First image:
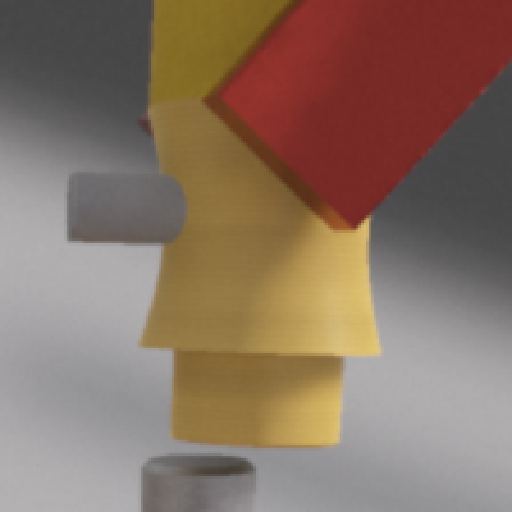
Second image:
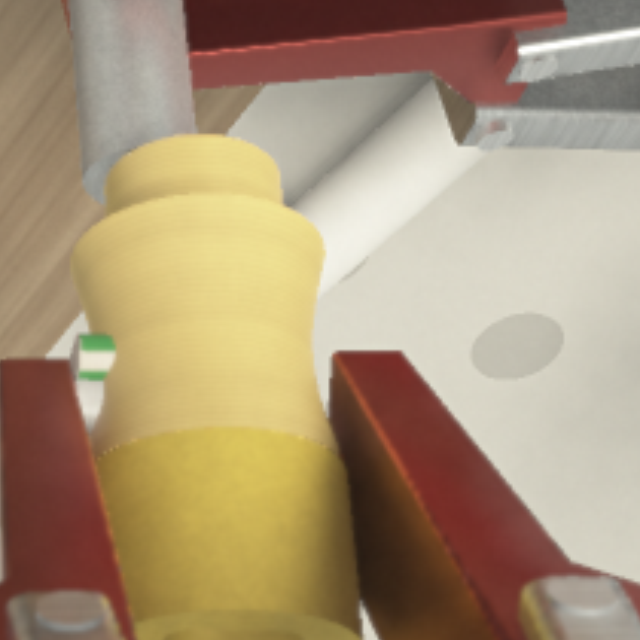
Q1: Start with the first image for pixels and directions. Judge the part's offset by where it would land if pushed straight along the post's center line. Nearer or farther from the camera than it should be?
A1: nearer
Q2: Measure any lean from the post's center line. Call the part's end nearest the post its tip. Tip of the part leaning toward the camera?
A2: Yes
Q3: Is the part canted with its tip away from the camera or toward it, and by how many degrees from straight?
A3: Tip toward the camera, 3°
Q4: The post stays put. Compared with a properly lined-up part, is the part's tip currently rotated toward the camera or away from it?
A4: The tip is rotated 3° toward the camera.
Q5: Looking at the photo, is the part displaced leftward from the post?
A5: No
